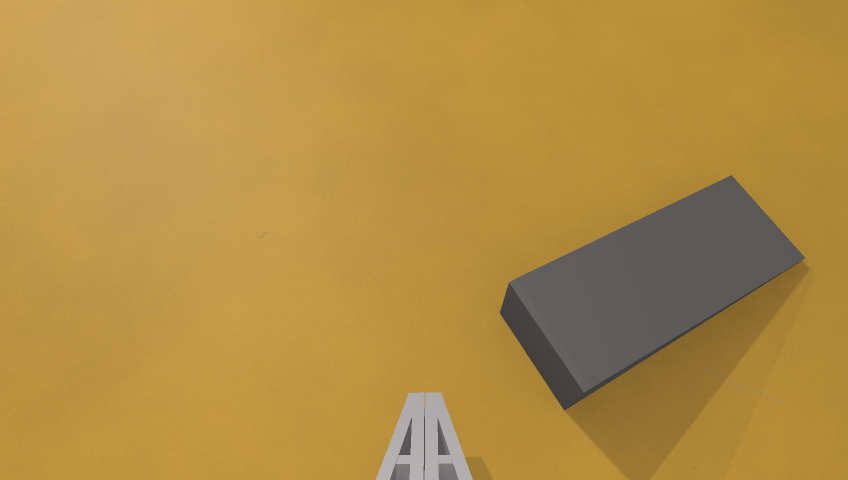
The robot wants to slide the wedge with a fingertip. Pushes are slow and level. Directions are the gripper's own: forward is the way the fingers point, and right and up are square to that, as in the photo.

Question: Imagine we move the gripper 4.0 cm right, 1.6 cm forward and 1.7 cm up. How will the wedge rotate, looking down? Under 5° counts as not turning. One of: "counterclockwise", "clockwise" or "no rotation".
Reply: no rotation
